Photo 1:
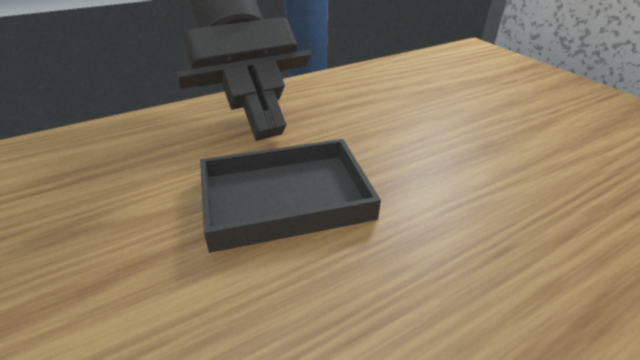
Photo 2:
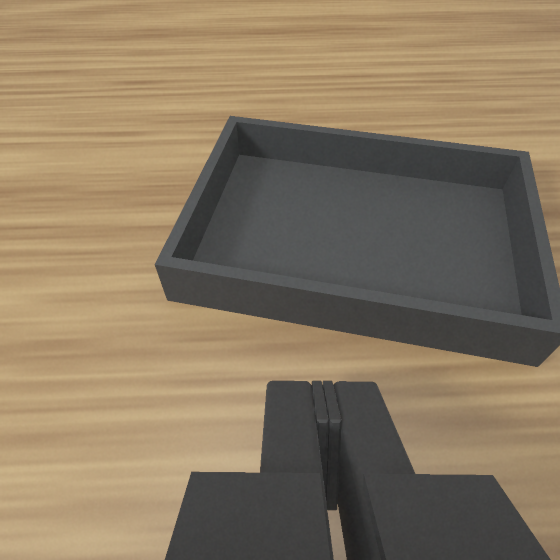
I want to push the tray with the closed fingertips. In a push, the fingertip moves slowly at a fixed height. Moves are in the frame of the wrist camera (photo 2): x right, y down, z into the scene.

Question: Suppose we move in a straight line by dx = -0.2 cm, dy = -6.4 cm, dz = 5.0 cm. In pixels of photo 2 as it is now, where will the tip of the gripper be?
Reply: (302, 203)

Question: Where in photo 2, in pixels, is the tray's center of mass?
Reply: (357, 228)

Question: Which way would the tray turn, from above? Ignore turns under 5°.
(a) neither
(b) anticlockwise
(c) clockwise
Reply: c

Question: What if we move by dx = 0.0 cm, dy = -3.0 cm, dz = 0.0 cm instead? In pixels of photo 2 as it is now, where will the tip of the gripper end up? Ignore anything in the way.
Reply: (320, 302)

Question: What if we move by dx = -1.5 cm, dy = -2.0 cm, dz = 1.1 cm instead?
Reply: (262, 335)

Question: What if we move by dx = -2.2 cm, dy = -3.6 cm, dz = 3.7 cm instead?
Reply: (246, 279)

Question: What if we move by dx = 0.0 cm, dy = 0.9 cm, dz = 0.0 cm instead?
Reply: (320, 457)
